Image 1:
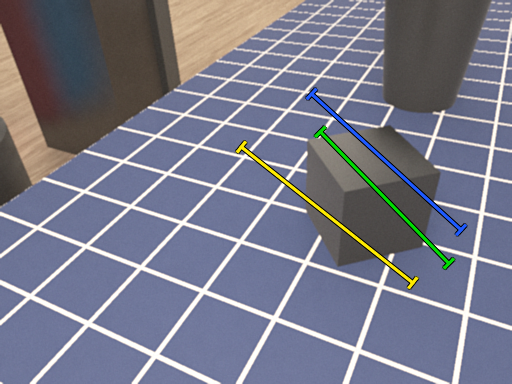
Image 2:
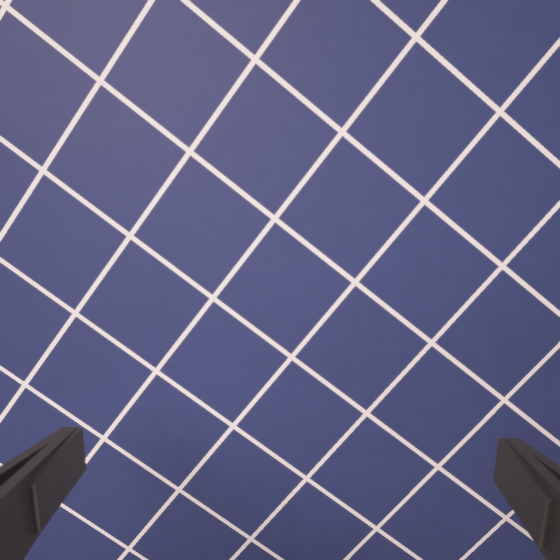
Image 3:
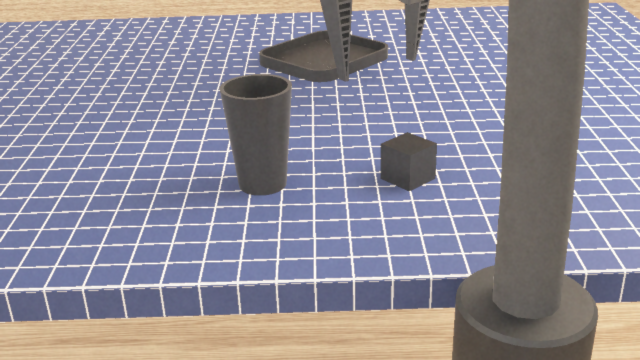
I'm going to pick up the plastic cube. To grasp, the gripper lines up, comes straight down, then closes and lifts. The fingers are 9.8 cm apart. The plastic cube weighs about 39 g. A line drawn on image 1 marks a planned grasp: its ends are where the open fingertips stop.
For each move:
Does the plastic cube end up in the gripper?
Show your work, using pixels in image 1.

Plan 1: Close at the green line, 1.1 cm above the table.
Open fingertips: (320, 131) and (448, 263)
Way in: clear.
The fingers overlap it by 2.4 cm from their tips.
Width at the pads: 3.5 cm
Once gripped, the pads press on it head-on.
Weight: about 39 g
Center of mass: (364, 193), 1.1 cm horizontally from the middle of where it's gripped
The pads can hold that.
Answer: Yes.
